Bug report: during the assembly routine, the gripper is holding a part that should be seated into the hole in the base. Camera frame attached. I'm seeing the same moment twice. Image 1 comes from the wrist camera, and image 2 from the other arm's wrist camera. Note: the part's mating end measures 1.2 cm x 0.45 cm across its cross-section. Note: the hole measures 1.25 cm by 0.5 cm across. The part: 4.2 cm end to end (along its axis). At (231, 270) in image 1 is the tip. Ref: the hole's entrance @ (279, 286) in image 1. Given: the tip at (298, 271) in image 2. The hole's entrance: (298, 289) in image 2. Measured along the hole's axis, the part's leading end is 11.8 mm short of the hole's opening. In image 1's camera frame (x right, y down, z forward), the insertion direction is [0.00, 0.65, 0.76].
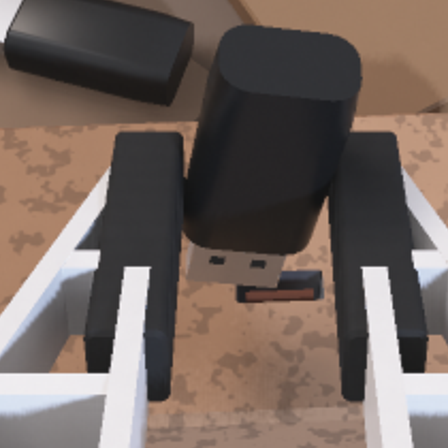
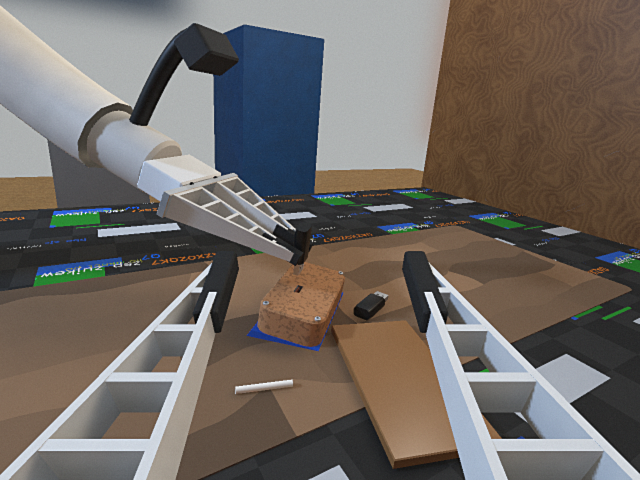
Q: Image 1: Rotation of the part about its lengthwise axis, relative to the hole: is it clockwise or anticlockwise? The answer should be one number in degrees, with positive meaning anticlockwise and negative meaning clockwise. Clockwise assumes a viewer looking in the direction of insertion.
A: -3
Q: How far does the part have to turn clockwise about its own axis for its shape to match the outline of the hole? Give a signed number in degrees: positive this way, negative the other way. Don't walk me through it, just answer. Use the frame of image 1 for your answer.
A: -3
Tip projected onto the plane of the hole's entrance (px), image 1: (232, 315)
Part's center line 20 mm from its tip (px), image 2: (300, 251)
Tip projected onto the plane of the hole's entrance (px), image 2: (296, 284)
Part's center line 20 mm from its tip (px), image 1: (256, 183)
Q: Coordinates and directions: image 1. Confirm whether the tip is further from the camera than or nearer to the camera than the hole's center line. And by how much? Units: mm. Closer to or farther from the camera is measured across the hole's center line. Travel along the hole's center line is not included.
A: 4.6 mm nearer
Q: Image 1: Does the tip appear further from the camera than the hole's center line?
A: No
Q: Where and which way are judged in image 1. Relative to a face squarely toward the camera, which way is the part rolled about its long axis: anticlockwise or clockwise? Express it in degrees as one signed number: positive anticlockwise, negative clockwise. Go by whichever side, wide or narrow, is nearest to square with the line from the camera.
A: 13
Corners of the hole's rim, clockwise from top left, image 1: (234, 272), (322, 269), (324, 299), (236, 303)
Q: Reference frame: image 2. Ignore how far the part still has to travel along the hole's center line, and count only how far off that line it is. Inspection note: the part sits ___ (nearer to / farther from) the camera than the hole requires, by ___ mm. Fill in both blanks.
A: Farther from, 7.6 mm
